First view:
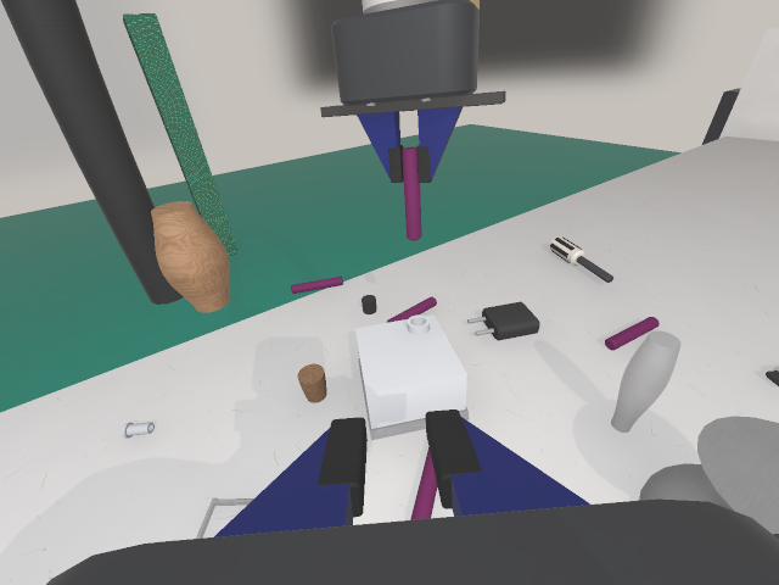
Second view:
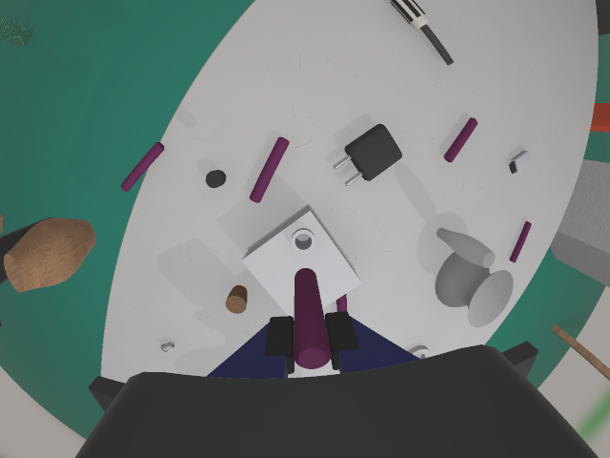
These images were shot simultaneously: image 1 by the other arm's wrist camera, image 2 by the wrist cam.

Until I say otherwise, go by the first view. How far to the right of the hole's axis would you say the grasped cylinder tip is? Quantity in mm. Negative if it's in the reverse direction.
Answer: -0.2

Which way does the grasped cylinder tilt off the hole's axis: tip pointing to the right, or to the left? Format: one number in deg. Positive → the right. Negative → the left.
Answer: 0

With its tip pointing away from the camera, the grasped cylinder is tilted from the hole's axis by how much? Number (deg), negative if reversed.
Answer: 0

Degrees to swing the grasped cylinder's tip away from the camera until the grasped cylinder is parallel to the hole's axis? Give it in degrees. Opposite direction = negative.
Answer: 0
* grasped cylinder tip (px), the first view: (414, 238)
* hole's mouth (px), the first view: (418, 321)
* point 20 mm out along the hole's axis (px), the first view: (417, 301)
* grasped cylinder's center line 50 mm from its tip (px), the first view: (411, 169)
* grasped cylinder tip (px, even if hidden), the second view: (305, 277)
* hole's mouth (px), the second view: (303, 241)
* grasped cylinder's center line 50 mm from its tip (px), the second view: (310, 332)
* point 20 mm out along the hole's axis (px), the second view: (304, 248)
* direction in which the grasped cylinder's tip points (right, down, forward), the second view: [-0.03, -0.21, 0.98]
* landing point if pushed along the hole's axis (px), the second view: (302, 240)
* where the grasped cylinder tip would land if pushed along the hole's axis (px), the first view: (418, 320)
